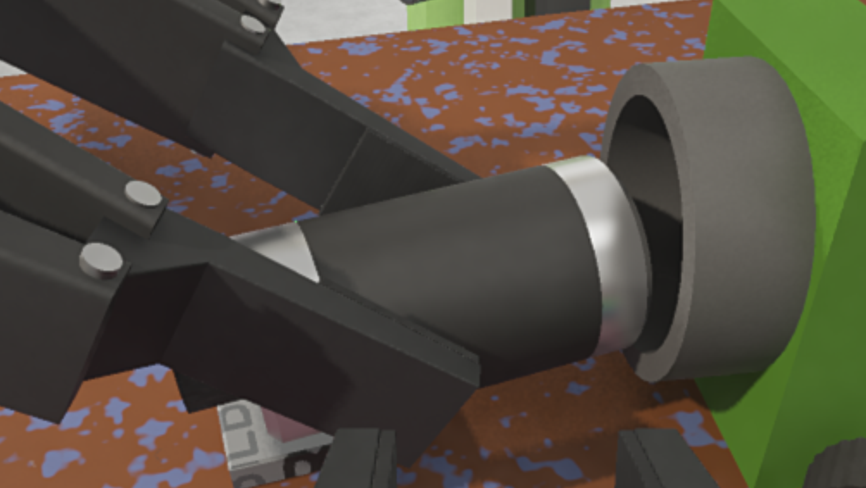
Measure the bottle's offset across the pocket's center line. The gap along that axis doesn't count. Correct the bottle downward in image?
No

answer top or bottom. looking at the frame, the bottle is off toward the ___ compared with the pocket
bottom

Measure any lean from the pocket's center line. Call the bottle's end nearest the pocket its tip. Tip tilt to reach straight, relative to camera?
8.5° toward the camera.

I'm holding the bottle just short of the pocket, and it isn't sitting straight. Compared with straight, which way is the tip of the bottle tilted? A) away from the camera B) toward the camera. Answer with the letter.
A

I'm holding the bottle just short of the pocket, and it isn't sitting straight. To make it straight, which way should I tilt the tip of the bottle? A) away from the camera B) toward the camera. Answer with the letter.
B

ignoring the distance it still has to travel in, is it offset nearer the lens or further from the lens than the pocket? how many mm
further from the lens, 7 mm

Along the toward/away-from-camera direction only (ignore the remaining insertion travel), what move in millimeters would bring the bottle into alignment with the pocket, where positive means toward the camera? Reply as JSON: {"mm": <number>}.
{"mm": 7}

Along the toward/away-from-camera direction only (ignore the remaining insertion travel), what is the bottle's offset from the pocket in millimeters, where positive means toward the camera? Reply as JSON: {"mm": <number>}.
{"mm": -7}

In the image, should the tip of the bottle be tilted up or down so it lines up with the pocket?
down
